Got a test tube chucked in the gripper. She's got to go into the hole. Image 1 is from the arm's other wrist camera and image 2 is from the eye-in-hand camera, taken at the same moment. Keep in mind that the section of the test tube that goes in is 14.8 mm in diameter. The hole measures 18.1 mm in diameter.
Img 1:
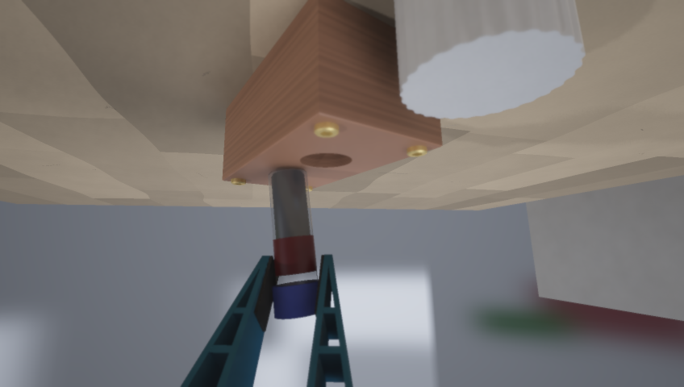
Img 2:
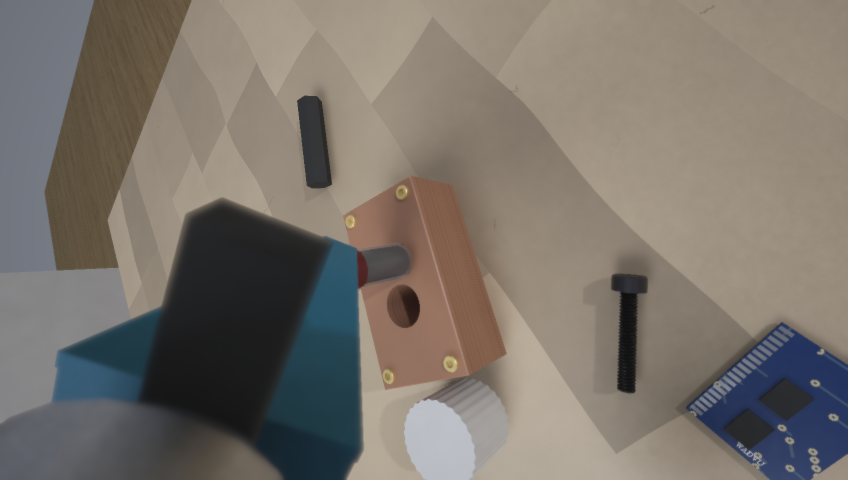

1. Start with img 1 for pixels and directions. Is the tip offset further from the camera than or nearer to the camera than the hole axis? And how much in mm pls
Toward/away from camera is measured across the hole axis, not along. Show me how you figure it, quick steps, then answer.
Img 1: tip at [287, 172], hole at [326, 160]
Img 2: tip at [400, 260], hole at [402, 306]
Let g be the gap along the axis, d the offset away from img 1's camera, and s the offset to the right in img 1
s ≈ -14.0 mm
In img 1 it looks 4.2 mm out along the axis: 0.96 g + 0.27 d + 0.02 s = 4.2
In img 2 it looks -18.8 mm across the axis (down is positive): -0.83 d + 0.55 s = -18.8
Solving: g = 0.9 mm, d = 13.4 mm
=> Further, 13.4 mm
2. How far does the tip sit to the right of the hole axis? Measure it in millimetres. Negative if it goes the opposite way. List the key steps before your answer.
Tip at [287, 172], hole at [326, 160]
Gap along the axis ≈ 0.8 mm
Pushed straight in, it lands at [287, 170]
Its miss has a component of 38.5 px to the left
Scale that way ≈ 2.75 px/mm
Offset = 38.5 / 2.75 = 14.0 mm
=> -14.0
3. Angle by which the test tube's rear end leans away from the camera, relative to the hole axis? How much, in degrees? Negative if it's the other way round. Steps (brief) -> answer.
Tip at [287, 172]
50 mm back along its center line: [299, 309]
If it were straight, that would be at [285, 309]
The difference has a component of 0.8 px nearer to the camera
At about 0.57 px/mm, that's 0.8 / 0.57 = 1.4 mm
Its rear end leans asin(1.4 / 50) = 2° that way, so its tip points further from the camera
=> -2
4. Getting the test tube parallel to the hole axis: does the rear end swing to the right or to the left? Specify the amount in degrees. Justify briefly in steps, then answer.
Tip at [287, 172]
50 mm back along its center line: [299, 309]
If it were straight, that would be at [285, 309]
The difference has a component of 14.3 px to the right
At about 2.88 px/mm, that's 14.3 / 2.88 = 5.0 mm
Its rear end leans asin(5.0 / 50) = 6° that way, so its tip points to the left
=> Left, 6°
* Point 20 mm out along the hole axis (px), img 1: [326, 218]
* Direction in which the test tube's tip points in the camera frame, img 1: [-0.12, -0.97, 0.21]
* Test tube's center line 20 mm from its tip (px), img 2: [364, 267]
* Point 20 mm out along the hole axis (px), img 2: [368, 313]
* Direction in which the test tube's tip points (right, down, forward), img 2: [0.63, -0.07, 0.77]
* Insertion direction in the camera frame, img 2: [0.60, 0.02, 0.80]
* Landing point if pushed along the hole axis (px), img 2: [401, 260]
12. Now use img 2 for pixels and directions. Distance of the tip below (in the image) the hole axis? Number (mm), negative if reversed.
-19.1
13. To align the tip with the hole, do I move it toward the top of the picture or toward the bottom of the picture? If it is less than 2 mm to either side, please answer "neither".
Down
